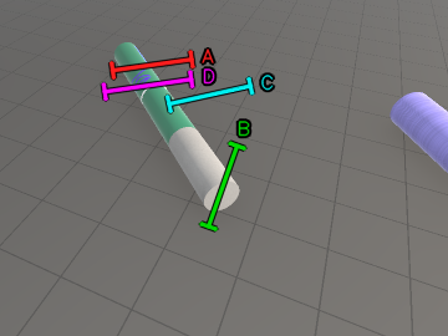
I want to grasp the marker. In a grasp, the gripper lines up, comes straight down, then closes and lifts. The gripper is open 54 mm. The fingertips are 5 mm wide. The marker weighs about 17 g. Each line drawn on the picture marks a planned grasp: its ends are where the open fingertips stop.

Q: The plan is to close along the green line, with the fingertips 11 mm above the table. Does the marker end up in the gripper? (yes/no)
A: no
